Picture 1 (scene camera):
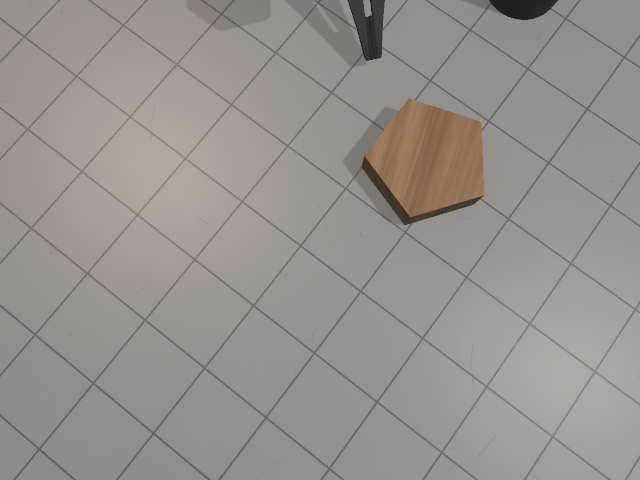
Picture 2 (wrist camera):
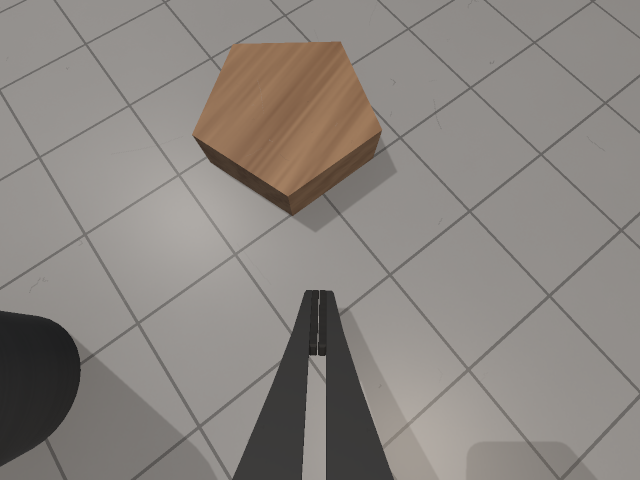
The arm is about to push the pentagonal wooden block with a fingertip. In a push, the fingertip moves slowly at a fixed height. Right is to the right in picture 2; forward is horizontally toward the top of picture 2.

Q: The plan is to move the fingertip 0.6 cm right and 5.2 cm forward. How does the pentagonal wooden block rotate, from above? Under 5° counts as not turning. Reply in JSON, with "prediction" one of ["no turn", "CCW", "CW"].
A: {"prediction": "CCW"}
